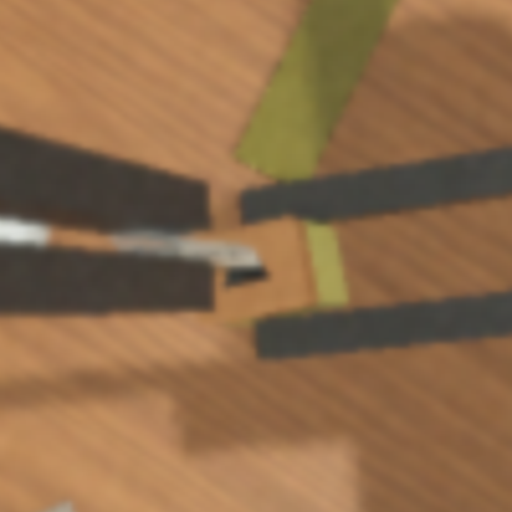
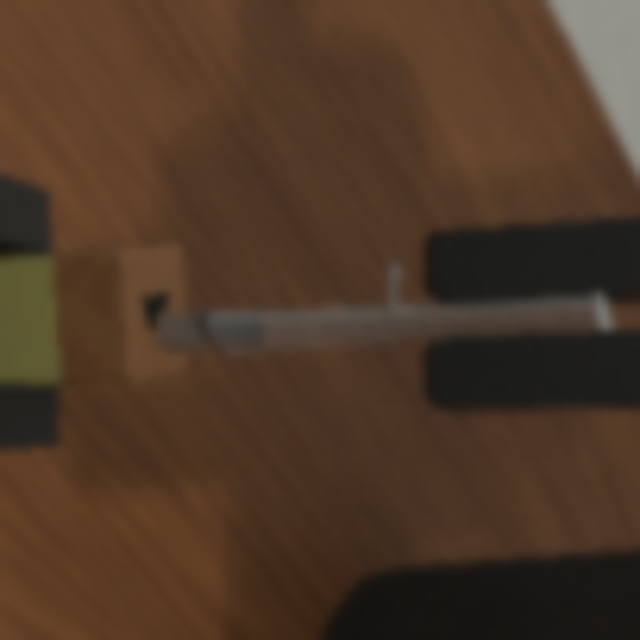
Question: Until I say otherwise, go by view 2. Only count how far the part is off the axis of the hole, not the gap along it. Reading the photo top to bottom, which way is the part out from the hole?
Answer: Toward the bottom
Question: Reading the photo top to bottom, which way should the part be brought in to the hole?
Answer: Toward the top
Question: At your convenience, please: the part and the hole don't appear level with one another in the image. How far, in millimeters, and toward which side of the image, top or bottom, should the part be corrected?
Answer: Toward the top, 2.1 mm
